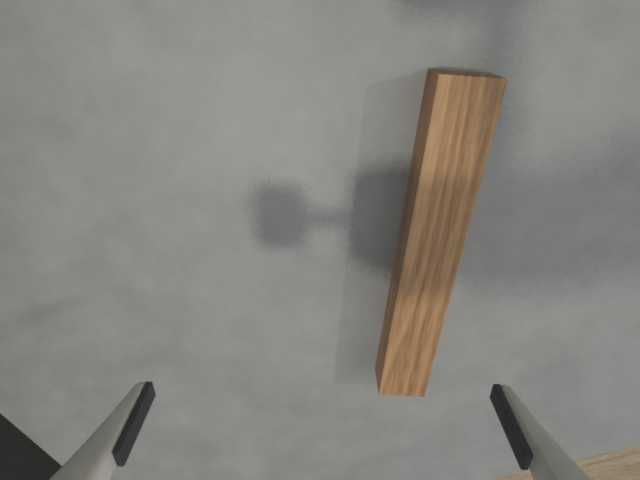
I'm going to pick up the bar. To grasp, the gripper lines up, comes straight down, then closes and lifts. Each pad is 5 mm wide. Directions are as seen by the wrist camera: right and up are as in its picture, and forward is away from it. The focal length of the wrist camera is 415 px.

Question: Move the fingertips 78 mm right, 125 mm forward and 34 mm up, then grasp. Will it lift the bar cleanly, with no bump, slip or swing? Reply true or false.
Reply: true
